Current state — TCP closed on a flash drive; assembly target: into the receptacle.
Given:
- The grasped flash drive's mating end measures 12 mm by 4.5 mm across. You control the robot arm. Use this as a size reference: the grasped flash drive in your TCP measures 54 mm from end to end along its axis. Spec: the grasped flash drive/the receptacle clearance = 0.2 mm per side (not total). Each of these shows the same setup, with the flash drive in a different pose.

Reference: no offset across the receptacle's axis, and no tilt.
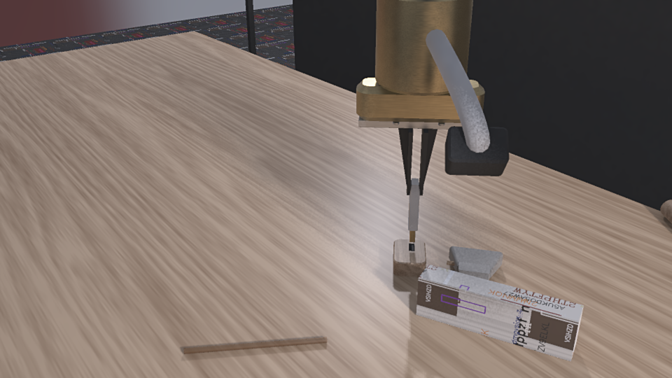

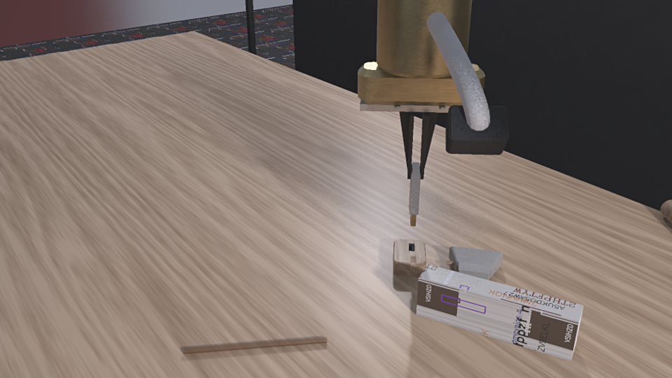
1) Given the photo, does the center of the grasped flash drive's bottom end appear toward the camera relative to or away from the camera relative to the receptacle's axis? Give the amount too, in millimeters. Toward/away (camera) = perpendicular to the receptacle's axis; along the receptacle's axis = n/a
Away, 10.2 mm

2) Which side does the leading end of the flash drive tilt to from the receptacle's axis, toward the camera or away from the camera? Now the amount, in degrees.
0.0 degrees

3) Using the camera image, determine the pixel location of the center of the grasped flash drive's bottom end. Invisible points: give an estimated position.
[412, 222]

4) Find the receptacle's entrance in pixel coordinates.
[411, 247]

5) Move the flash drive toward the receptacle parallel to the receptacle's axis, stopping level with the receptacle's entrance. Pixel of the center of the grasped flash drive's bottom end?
[412, 241]

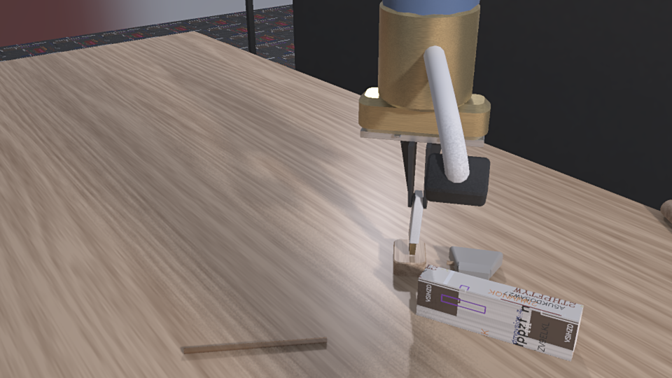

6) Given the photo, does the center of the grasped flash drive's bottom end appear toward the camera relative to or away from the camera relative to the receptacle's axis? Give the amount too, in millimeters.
Toward, 12.9 mm

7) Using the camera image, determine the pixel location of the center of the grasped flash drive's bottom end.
[411, 251]

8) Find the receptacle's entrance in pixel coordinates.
[411, 247]

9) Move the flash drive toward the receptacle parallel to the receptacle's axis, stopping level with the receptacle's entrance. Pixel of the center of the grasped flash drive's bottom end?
[411, 255]

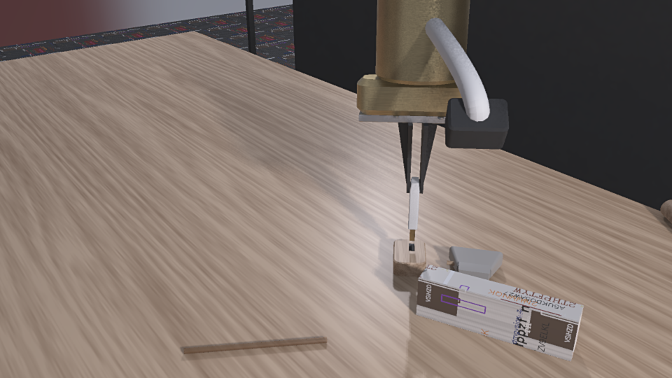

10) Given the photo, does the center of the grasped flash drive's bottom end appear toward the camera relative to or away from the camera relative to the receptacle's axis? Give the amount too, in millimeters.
Away, 0.1 mm

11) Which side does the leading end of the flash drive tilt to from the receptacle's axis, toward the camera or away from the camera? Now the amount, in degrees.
0.0 degrees

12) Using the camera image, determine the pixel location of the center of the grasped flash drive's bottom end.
[412, 237]

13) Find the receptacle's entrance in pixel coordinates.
[411, 247]

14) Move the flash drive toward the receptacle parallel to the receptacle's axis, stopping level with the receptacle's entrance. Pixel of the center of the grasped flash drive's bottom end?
[411, 247]

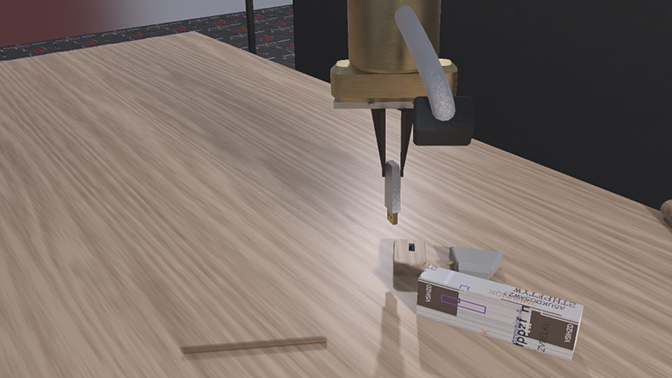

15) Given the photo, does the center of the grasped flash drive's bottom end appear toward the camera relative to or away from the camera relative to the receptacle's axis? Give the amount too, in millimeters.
Away, 4.9 mm

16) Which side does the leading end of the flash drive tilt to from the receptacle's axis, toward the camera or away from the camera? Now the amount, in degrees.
Toward, 1.2 degrees

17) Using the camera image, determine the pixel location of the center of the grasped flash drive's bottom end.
[392, 221]

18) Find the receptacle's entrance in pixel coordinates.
[411, 247]

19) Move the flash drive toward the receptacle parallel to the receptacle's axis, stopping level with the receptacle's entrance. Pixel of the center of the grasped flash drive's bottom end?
[391, 243]
